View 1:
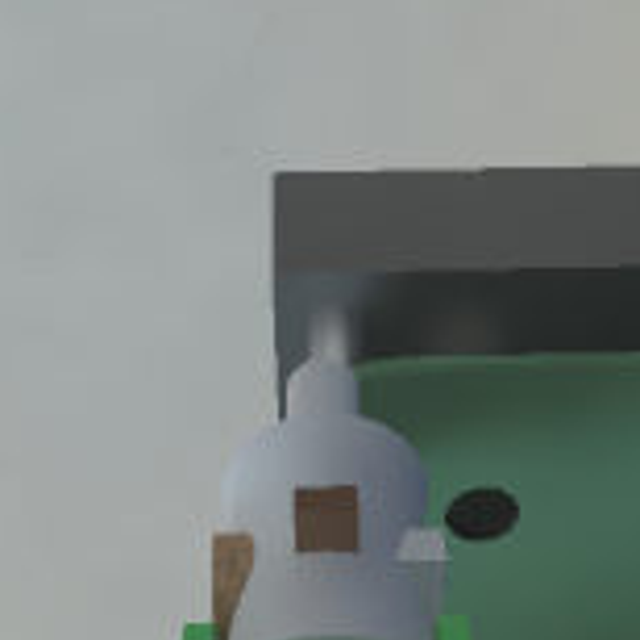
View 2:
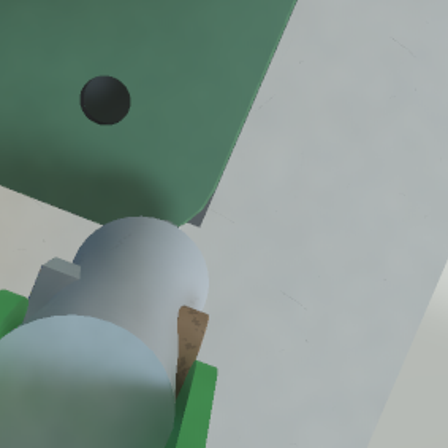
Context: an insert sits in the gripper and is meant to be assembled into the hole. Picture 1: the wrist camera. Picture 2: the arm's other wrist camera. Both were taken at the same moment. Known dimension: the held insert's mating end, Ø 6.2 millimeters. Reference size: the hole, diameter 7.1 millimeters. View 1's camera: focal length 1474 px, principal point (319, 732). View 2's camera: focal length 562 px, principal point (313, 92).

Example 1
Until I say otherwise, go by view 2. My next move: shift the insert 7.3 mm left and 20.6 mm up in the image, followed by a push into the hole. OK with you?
Yes. It's already straight, so go ahead.
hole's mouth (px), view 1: (482, 515)
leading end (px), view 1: (323, 386)
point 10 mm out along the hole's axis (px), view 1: (490, 591)
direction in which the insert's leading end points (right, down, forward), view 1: [-0.01, -0.79, 0.62]
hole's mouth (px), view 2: (105, 100)
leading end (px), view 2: (162, 239)
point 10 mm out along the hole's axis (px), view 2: (80, 112)
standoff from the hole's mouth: 0.1 mm
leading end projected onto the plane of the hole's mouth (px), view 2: (162, 239)
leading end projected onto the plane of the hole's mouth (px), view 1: (323, 385)
